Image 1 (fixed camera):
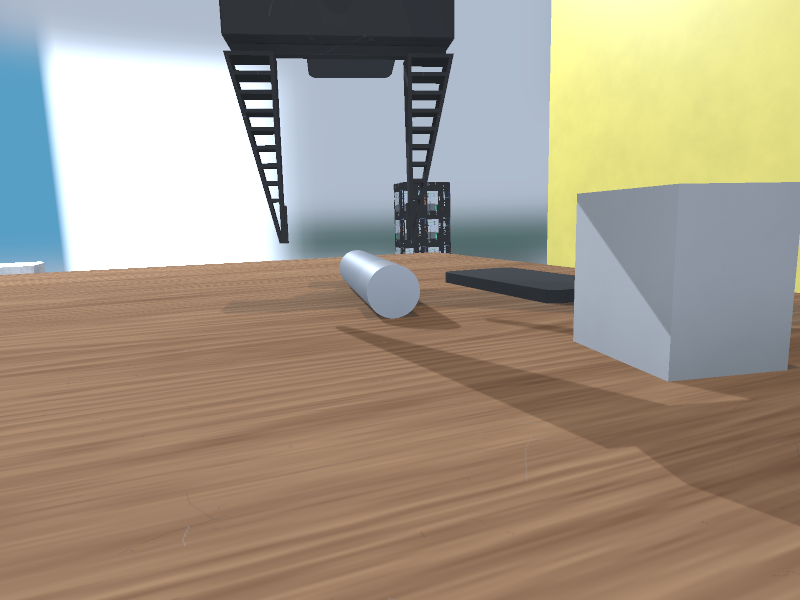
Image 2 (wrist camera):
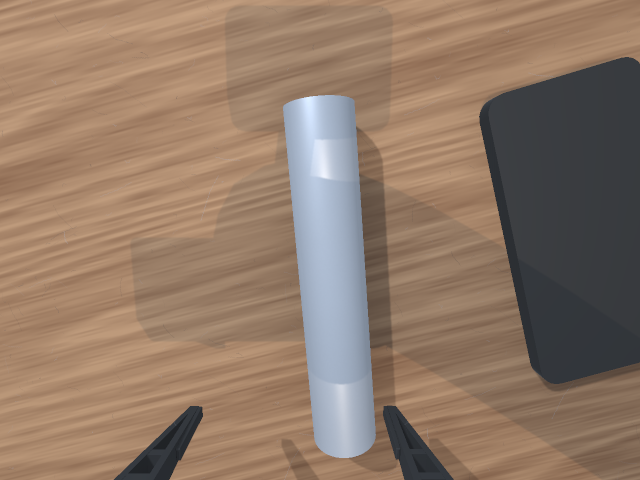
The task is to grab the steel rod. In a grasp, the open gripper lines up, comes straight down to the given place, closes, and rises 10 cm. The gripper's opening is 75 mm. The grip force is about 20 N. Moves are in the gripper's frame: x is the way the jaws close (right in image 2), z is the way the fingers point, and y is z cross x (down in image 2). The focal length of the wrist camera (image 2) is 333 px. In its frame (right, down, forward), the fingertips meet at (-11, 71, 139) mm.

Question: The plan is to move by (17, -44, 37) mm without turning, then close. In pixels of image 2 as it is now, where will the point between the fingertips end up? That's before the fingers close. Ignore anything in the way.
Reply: (331, 284)

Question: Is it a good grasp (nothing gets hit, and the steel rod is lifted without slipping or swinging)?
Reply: Yes.

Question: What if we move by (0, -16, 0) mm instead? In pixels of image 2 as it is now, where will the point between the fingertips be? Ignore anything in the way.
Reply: (292, 374)
